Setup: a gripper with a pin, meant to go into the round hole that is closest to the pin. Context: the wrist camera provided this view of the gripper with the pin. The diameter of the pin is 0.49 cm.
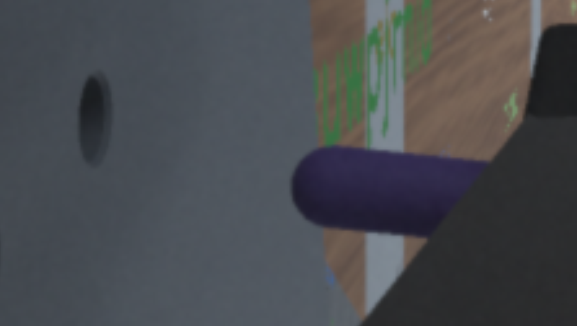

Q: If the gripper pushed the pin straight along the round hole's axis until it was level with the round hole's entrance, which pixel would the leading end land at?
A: (89, 178)
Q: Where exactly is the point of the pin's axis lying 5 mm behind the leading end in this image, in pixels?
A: (377, 191)
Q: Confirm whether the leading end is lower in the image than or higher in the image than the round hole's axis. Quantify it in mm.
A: lower, 3 mm
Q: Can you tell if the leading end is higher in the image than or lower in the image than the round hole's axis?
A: lower
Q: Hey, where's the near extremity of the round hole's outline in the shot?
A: (80, 117)
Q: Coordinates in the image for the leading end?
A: (292, 182)
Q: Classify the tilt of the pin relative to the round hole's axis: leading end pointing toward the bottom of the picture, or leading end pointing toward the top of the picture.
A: up
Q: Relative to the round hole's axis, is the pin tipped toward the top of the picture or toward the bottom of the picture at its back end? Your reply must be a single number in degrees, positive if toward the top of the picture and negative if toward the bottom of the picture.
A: -5
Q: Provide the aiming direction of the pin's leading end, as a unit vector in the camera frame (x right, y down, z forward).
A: [-0.99, -0.11, -0.04]
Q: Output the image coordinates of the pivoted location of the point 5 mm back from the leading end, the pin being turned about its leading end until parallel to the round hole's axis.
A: (377, 184)
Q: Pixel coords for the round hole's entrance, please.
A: (95, 118)
